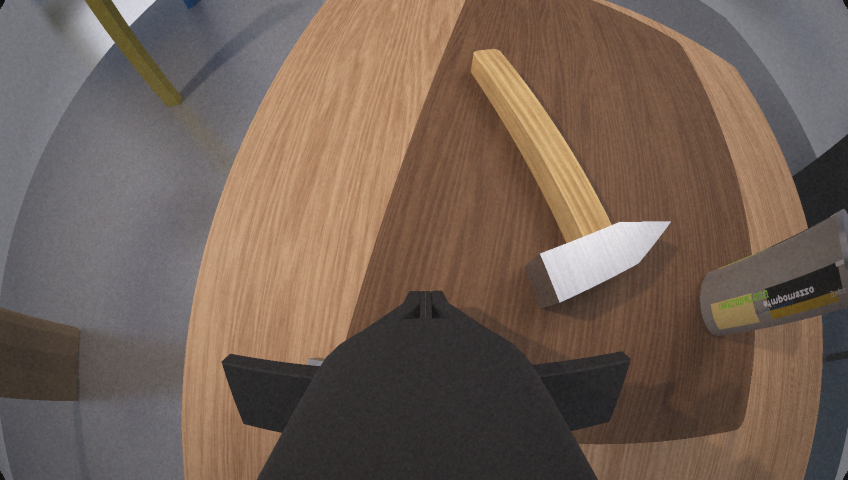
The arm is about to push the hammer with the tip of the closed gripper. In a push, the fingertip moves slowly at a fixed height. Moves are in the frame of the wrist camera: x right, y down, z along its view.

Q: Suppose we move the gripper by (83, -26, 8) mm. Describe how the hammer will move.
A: It slides along with almost no turn.

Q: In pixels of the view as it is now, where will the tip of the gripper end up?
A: (570, 250)

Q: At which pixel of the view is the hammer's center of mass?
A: (591, 244)

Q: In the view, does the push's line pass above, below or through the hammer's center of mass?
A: Through it

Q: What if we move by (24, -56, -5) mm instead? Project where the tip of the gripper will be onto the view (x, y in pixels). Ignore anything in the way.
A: (474, 192)

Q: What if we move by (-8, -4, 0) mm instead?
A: (409, 294)

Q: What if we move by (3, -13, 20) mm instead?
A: (431, 273)
